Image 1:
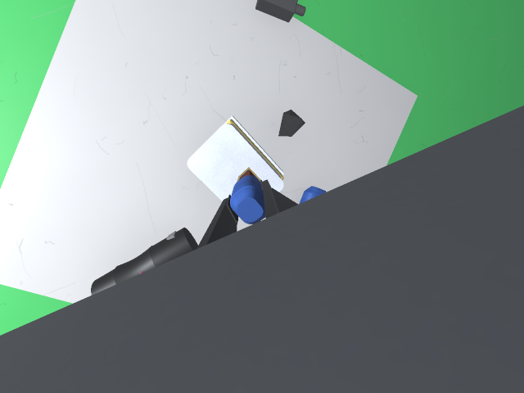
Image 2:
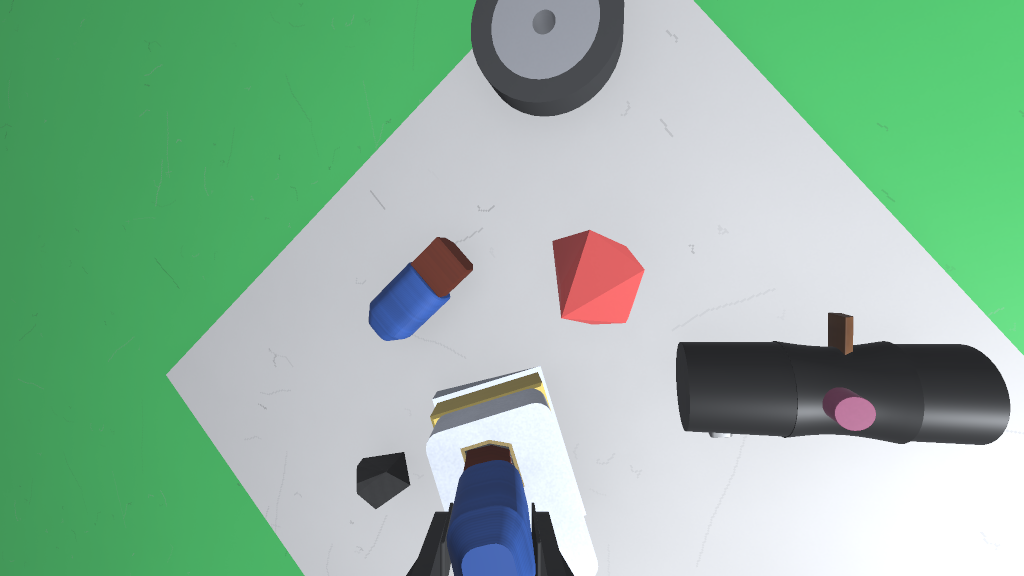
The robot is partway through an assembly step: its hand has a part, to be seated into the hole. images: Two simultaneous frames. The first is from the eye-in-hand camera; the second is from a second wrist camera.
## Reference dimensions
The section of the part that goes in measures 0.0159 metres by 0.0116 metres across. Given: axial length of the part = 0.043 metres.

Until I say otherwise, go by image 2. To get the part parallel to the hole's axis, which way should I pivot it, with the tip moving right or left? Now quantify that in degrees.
0°
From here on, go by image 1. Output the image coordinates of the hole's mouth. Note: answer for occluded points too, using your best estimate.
(250, 185)
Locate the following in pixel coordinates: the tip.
(250, 185)
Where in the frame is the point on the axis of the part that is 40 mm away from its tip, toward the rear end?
(250, 207)
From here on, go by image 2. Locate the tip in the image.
(493, 472)
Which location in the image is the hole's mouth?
(493, 472)
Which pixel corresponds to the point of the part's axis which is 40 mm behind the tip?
(490, 566)
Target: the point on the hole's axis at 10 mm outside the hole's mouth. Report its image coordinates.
(493, 489)
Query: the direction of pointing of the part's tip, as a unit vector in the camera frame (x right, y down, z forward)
[0.00, -0.01, 1.00]
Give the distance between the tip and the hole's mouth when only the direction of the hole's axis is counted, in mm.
0.1 mm
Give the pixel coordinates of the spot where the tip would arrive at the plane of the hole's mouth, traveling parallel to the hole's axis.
(493, 472)
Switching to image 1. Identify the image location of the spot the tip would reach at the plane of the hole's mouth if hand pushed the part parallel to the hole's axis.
(250, 185)
